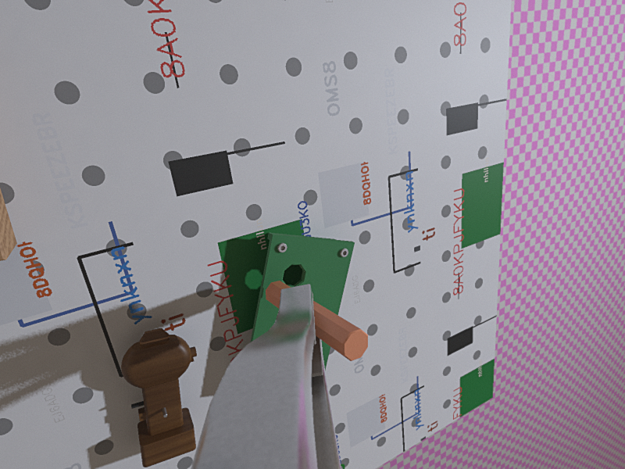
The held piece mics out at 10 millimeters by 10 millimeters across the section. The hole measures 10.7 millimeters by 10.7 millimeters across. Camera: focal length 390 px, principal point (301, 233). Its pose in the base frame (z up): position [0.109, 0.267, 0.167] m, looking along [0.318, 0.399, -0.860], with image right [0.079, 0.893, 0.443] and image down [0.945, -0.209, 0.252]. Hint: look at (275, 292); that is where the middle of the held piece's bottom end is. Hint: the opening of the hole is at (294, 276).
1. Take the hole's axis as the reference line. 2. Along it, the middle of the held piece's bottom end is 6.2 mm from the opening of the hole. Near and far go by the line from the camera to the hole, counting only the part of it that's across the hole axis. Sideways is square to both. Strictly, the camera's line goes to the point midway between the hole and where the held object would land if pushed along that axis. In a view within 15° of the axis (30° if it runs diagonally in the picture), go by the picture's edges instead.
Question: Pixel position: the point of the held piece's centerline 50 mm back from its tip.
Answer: (341, 335)

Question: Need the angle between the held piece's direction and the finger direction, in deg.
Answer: 30°

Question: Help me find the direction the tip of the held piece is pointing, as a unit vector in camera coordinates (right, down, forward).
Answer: [-0.49, -0.16, 0.85]

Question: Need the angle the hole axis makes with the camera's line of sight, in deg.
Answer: 33°

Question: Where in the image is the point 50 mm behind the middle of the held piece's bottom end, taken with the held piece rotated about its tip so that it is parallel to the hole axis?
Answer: (333, 348)

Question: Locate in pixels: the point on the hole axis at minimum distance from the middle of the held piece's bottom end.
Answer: (299, 280)

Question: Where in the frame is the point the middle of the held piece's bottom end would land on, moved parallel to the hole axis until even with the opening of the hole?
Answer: (270, 286)

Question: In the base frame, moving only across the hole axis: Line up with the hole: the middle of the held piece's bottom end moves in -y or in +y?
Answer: +y

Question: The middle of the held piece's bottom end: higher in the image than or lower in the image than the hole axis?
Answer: lower

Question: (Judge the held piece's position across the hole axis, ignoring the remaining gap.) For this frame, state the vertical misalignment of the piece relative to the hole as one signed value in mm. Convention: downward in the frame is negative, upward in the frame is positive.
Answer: -10.9 mm

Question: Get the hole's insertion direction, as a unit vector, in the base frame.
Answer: [0.00, 0.00, -1.00]

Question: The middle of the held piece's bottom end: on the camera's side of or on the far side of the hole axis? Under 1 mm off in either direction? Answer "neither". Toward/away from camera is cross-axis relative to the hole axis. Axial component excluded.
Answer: camera's side

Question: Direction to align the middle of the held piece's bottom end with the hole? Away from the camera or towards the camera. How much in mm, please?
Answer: away, 5.9 mm

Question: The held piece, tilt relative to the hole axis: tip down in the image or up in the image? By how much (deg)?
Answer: down, 6°

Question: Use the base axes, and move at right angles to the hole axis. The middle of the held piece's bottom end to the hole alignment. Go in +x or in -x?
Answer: -x

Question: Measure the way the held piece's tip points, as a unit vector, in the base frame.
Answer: [0.08, -0.07, -0.99]

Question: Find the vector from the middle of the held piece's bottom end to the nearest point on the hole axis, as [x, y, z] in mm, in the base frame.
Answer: [-2.0, 12.2, 0.0]
